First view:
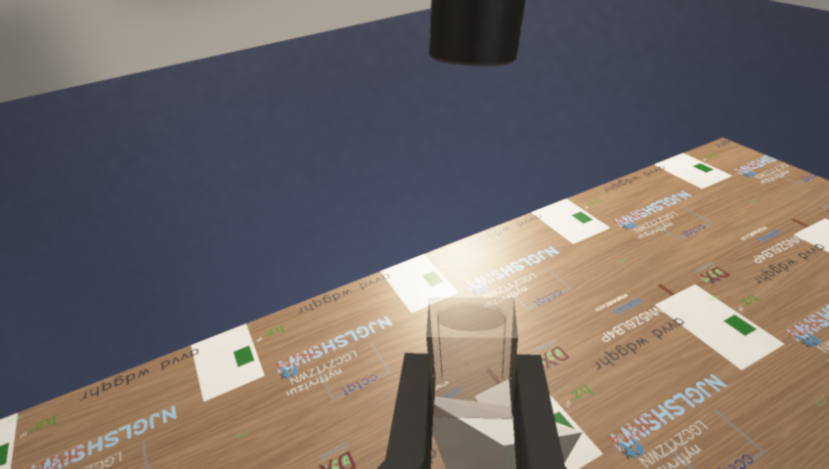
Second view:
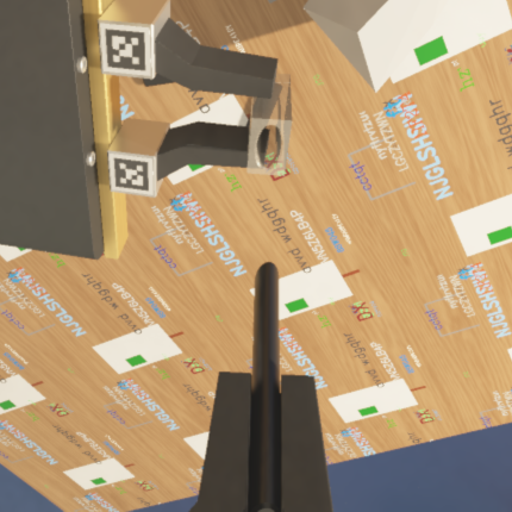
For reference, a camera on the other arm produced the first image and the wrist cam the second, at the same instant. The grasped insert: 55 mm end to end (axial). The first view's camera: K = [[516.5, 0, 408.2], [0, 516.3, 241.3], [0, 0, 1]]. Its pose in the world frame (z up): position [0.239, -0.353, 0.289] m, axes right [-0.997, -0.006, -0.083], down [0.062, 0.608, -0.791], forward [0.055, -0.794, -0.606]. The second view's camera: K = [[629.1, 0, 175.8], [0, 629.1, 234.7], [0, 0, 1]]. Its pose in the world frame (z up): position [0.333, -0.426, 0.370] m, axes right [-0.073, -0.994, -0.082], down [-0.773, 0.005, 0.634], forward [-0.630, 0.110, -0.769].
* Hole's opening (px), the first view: [471, 316]
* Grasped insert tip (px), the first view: [472, 60]
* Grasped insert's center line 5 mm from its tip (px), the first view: [475, 25]
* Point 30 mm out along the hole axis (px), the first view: [470, 205]
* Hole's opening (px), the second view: [268, 147]
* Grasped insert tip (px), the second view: [266, 278]
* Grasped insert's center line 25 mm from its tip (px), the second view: [265, 371]
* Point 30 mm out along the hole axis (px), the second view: [267, 207]
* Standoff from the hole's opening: 56.5 mm
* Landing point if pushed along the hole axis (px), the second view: [268, 149]
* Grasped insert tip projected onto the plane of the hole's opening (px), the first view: [473, 316]

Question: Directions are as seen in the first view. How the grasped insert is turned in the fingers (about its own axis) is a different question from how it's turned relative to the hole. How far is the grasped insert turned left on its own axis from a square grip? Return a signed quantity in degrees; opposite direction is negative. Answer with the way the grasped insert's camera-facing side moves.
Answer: 5.0

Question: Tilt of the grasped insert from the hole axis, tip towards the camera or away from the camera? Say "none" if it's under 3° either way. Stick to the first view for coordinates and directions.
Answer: none

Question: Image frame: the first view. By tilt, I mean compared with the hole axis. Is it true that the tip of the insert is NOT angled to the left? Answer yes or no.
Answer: no

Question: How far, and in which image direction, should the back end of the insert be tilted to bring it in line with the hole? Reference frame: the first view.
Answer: 6.1° to the left

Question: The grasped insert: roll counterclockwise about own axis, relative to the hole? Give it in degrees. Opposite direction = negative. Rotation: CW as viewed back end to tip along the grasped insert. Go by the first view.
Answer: 0.0

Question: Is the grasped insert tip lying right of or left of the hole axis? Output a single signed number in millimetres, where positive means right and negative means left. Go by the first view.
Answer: 0.6

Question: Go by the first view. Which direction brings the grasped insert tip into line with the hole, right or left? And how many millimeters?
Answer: 0.6 mm left
